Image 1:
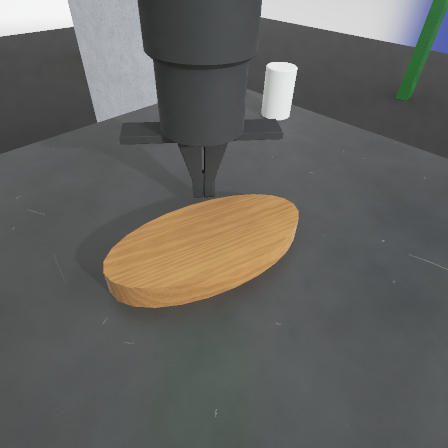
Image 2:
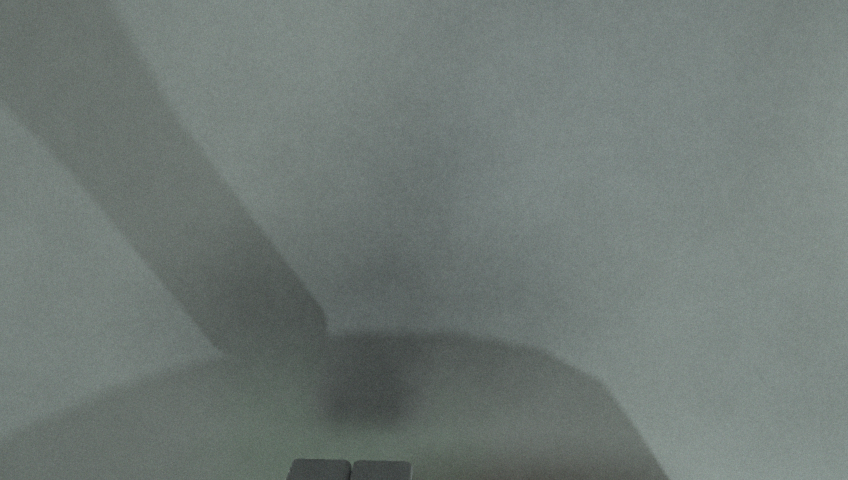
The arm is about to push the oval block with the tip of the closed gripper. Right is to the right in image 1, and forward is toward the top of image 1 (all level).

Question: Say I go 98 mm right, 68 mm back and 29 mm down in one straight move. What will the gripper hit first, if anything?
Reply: The oval block
